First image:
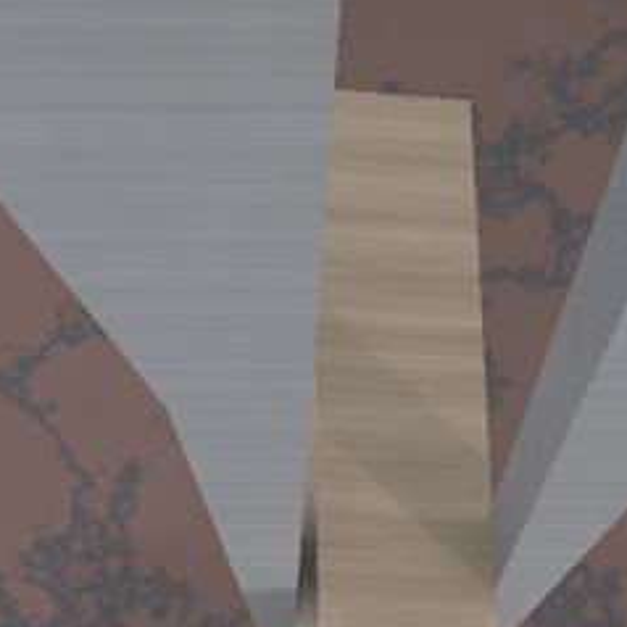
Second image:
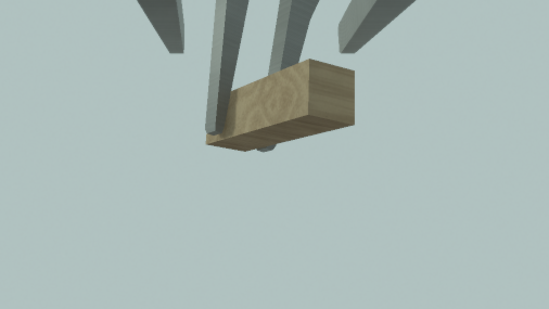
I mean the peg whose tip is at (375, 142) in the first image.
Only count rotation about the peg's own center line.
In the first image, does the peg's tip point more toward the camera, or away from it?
away

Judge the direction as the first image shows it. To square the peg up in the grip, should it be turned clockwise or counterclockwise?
counterclockwise

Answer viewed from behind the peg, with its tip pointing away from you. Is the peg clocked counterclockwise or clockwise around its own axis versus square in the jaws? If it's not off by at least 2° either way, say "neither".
clockwise
